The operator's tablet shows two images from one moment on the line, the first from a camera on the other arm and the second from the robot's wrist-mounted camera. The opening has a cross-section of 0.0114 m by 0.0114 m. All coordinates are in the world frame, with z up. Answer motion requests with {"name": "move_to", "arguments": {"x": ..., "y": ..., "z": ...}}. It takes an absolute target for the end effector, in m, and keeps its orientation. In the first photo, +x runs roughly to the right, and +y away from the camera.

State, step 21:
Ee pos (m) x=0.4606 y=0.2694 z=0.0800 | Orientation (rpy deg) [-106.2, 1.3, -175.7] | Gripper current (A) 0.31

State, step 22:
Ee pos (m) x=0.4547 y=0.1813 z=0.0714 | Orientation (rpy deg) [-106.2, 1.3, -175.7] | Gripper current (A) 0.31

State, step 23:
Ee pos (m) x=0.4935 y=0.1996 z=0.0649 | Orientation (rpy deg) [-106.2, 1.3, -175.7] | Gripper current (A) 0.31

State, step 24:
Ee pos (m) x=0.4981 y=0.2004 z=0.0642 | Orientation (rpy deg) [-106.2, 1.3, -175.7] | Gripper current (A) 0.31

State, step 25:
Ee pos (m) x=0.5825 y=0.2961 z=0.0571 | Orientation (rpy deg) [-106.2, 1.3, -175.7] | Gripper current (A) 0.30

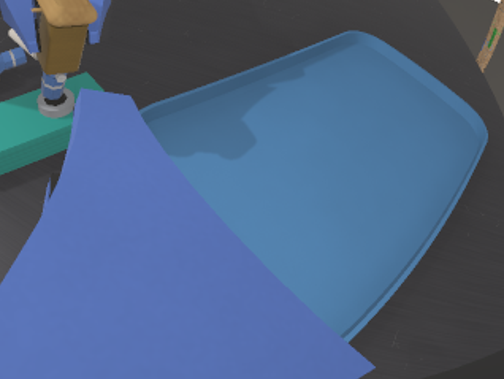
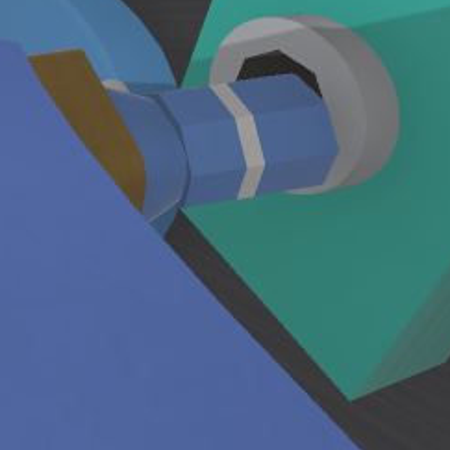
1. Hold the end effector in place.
{"name": "move_to", "arguments": {"x": 0.5825, "y": 0.2961, "z": 0.0571}}
